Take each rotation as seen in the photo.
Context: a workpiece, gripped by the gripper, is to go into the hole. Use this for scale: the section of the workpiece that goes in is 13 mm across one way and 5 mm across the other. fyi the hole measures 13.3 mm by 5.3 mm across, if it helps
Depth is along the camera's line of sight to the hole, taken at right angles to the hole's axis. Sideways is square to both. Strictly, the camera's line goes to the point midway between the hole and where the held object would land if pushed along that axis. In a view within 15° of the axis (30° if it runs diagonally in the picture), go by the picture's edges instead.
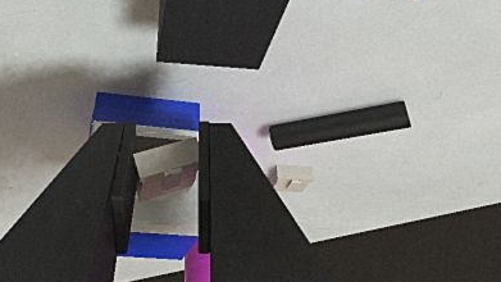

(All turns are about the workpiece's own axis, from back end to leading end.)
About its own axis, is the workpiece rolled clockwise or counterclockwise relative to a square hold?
Counterclockwise
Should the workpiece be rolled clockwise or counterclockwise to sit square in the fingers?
Clockwise
